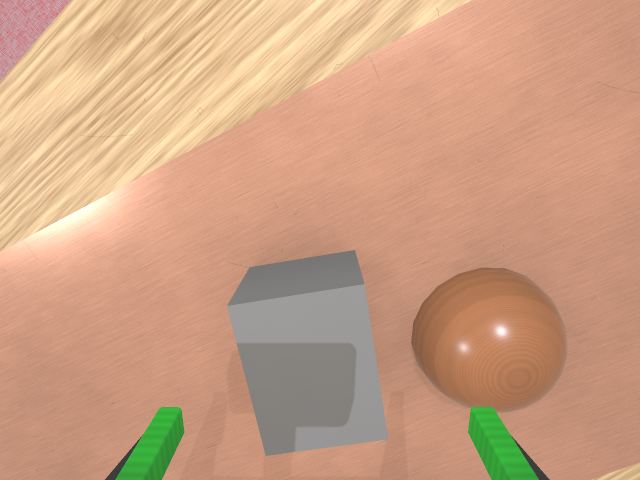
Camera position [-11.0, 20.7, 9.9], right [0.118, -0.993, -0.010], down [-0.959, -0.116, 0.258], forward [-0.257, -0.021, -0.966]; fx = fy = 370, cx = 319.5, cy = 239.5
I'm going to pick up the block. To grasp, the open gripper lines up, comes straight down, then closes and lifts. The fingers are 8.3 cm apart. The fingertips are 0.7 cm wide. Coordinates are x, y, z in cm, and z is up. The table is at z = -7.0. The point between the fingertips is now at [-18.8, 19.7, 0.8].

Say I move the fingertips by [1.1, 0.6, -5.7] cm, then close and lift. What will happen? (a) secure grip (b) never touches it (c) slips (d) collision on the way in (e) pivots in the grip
a

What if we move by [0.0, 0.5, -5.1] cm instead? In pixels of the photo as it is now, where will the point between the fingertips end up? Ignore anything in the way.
[312, 330]

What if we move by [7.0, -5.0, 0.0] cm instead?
[562, 204]

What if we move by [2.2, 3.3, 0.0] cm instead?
[215, 341]

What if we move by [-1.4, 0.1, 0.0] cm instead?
[316, 457]
